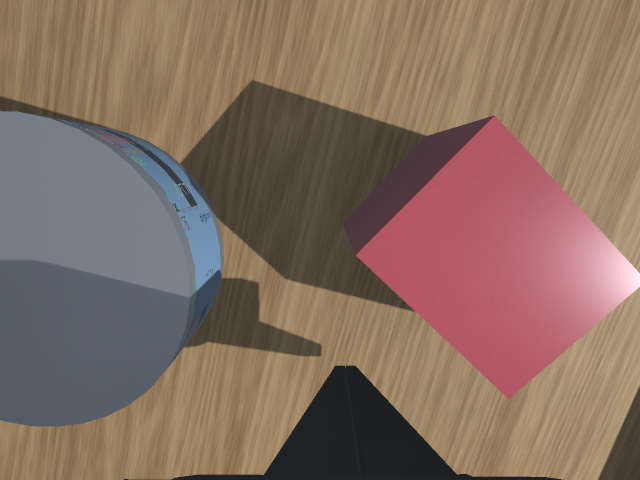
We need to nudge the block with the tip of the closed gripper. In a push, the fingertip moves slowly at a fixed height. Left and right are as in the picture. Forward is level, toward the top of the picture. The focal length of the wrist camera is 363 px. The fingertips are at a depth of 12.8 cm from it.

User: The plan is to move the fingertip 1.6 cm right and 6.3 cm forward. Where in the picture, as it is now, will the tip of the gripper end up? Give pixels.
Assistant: [399, 191]

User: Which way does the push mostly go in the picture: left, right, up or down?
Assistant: up

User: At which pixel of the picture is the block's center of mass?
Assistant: [461, 246]

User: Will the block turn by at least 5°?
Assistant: Yes

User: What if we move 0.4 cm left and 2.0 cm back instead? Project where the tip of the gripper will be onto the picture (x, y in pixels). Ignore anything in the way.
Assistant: [332, 421]

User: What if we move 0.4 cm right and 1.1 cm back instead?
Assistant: [355, 398]

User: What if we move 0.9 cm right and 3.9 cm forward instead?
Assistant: [375, 263]

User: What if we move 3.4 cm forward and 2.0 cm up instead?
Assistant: [351, 297]

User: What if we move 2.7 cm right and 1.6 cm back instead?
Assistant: [419, 410]
